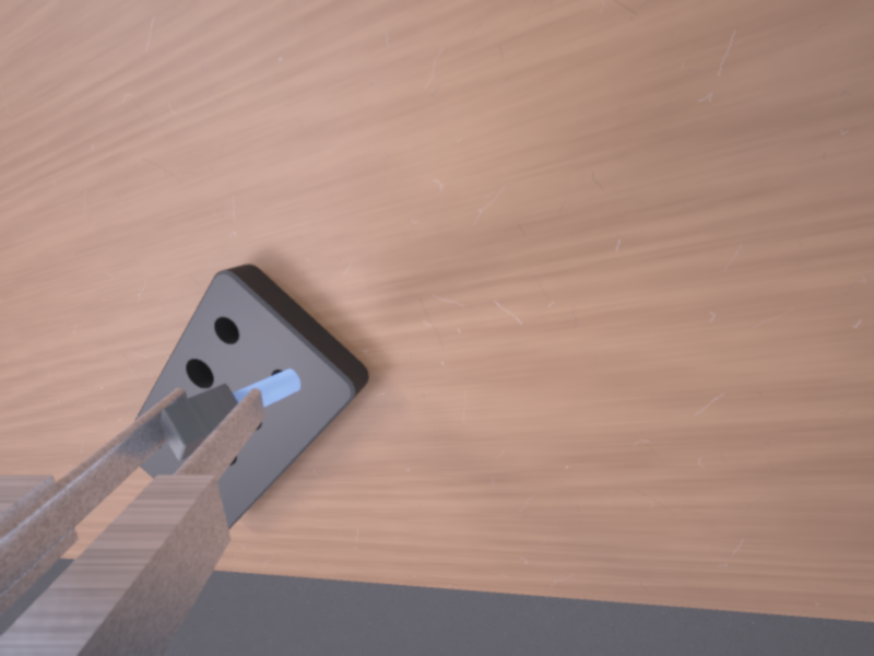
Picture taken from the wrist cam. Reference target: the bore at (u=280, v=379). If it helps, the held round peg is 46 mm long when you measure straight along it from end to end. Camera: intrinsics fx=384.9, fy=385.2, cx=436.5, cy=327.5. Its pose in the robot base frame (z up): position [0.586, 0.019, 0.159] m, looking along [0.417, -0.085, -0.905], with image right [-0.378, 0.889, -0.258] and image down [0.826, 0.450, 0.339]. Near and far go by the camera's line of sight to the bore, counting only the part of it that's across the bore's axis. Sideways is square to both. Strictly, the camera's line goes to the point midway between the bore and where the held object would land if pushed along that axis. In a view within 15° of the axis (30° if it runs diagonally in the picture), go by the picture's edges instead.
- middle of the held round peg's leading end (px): [293, 379]
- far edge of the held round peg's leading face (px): [288, 384]
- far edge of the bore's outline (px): [274, 384]
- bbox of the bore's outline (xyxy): [271, 369, 290, 389]
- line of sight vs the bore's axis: 46°
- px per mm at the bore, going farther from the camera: 1.5
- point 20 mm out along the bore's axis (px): [252, 400]
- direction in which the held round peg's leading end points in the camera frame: [0.58, -0.29, 0.76]
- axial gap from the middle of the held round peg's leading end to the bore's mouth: 19 mm
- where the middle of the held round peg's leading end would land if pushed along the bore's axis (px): [317, 360]
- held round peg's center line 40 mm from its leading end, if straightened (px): [219, 436]
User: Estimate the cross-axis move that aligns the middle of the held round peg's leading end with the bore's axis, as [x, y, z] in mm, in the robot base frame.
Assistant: [20.3, -15.2, 0.0]
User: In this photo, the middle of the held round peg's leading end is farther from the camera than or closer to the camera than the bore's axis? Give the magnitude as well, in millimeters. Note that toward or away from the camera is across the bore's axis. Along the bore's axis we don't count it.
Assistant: closer, 25 mm
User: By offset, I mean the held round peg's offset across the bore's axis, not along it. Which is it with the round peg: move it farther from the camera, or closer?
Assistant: Move it farther from the camera, 25 mm.
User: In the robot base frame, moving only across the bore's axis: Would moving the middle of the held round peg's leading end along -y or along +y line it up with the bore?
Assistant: -y
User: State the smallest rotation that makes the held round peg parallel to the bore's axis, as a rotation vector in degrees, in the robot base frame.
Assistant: [-19, -9, 0]
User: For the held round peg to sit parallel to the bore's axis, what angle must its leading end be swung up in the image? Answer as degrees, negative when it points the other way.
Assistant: 12
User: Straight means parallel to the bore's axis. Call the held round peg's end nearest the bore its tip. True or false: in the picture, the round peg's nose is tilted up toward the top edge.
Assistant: False
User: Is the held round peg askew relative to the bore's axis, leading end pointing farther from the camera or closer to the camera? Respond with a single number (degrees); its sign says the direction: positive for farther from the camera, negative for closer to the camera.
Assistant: -17
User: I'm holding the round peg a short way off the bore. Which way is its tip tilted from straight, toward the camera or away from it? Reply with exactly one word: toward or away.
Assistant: toward
